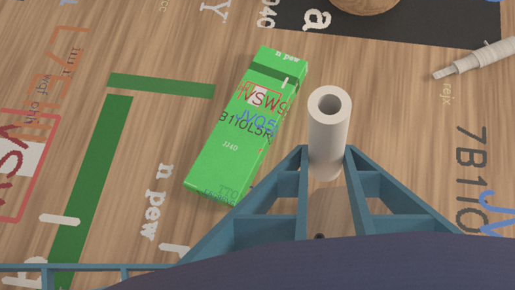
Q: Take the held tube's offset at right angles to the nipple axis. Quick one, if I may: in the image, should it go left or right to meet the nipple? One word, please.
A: left

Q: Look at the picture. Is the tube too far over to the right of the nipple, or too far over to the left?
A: right

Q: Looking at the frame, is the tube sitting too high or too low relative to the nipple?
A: Too high

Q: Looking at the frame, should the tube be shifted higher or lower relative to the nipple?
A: Lower
